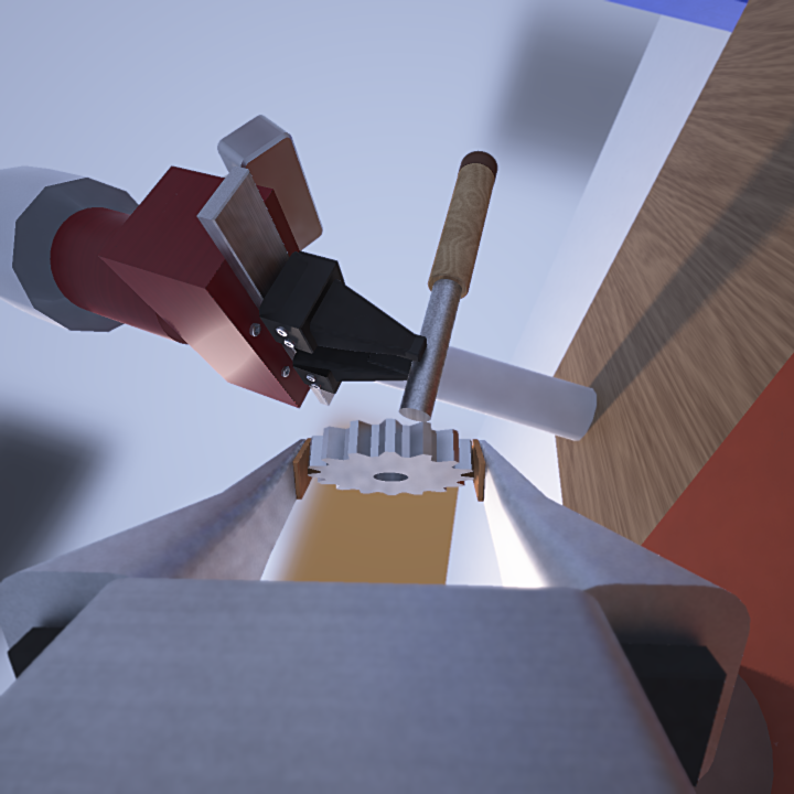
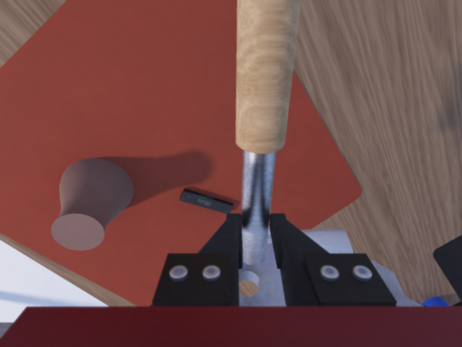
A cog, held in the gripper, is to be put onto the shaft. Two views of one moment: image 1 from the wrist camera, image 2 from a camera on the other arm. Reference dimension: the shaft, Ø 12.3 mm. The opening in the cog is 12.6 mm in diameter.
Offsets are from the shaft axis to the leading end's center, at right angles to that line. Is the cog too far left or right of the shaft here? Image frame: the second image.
left
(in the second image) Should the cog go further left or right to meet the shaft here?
right
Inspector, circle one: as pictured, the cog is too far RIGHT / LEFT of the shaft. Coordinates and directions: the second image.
Left
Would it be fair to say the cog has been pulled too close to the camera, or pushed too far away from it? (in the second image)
pulled
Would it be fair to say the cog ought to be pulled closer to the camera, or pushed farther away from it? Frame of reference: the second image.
pushed
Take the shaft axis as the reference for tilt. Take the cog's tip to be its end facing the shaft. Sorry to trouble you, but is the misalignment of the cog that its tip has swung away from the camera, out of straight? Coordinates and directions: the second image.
No
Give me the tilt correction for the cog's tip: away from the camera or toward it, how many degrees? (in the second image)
Away from the camera, 13°
